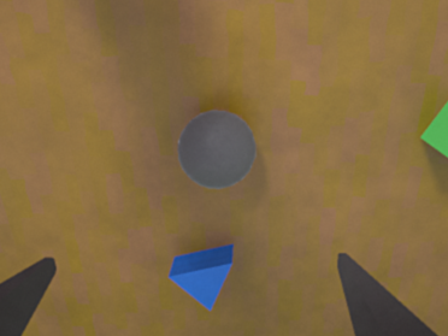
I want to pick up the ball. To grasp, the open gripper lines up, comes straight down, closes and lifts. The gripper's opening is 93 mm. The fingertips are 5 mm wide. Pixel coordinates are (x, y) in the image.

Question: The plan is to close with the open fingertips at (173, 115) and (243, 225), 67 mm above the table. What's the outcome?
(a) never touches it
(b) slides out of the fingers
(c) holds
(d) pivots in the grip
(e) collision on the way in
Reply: a
